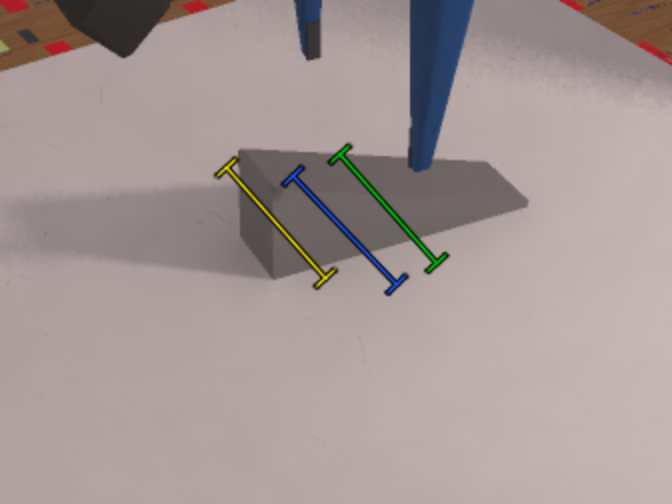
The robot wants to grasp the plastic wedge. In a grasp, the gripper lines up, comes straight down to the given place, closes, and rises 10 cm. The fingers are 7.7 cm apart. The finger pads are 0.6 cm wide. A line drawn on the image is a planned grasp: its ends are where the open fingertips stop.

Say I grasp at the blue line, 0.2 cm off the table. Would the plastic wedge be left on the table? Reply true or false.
false
